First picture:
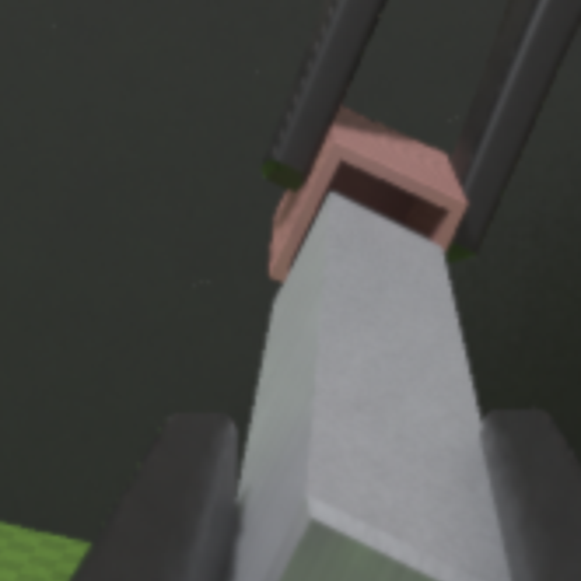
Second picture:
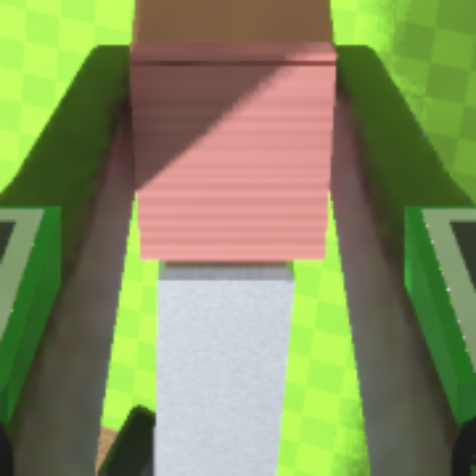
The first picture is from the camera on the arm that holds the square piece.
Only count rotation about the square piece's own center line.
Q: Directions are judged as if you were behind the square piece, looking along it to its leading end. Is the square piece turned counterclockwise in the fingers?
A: No
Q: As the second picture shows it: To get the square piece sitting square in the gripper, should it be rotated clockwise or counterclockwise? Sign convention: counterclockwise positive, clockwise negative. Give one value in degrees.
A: -27
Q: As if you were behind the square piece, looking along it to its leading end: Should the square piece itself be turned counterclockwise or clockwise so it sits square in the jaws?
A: Counterclockwise
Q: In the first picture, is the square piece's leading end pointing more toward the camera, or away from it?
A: Away
